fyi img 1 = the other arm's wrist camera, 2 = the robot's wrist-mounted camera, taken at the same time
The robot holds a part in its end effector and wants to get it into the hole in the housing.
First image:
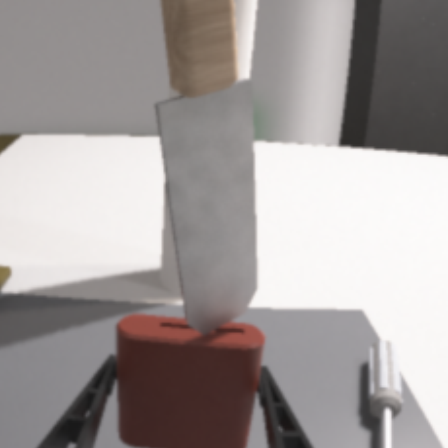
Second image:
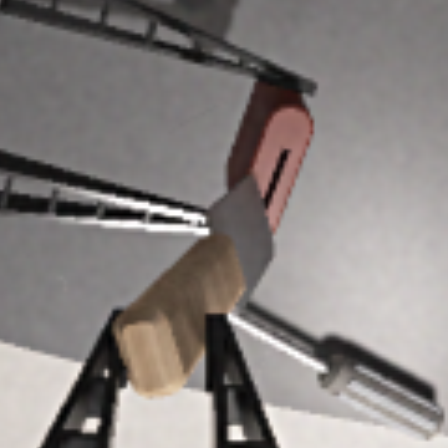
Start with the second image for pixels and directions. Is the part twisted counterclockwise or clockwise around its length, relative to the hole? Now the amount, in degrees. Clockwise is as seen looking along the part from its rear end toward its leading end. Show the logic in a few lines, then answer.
Across its leading end, its midline runs from (257, 185) to (271, 234)
Matched to the hole, that would run from (273, 186) to (256, 234)
So it's rolled about 35° counterclockwise
Final answer: Counterclockwise, 35 degrees
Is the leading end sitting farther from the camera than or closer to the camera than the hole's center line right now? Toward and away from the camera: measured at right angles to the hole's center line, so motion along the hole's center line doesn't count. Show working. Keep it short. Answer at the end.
The second image: leading end at (264, 210), hole at (271, 187)
The first image: leading end at (224, 323), hole at (202, 328)
Let g be the gap along the axis, d the offset away from the second image's camera, and s the offset to the right in the second image
s ≈ -3.6 mm
In the second image it looks 6.3 mm out along the axis: 0.38 g + 0.93 d + 0.02 s = 6.3
In the first image it looks 2.0 mm out along the axis: 0.86 g + 0.26 d + 0.44 s = 2.0
Solving: g = 2.4 mm, d = 5.9 mm
Final answer: Farther
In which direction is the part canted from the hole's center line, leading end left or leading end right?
Right
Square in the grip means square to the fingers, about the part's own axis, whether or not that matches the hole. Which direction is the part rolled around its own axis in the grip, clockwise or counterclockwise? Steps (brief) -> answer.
Across its leading end, its midline runs from (257, 185) to (271, 234)
Square in the fingers, that would run from (266, 185) to (263, 235)
So it's rolled about 20° counterclockwise
Final answer: Counterclockwise
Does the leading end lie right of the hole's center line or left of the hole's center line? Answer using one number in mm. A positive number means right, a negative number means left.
-3.6
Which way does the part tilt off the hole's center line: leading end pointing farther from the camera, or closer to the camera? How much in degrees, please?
Farther, 15 degrees
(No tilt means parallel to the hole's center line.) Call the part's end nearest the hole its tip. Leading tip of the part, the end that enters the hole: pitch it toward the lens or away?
Toward the lens
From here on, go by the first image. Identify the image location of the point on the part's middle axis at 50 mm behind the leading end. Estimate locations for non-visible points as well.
(213, 181)
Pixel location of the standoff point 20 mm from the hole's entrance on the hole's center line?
(206, 270)
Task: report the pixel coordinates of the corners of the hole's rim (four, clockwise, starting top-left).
(160, 322), (244, 329), (244, 333), (159, 326)
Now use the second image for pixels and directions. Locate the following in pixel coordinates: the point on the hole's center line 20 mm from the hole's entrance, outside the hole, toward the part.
(277, 213)
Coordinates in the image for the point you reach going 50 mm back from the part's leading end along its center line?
(238, 243)
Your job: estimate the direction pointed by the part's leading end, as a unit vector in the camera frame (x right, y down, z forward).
[0.22, 0.02, 0.98]
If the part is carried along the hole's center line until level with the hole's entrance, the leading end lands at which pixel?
(264, 207)
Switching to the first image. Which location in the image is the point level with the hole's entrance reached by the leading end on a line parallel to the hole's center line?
(223, 329)
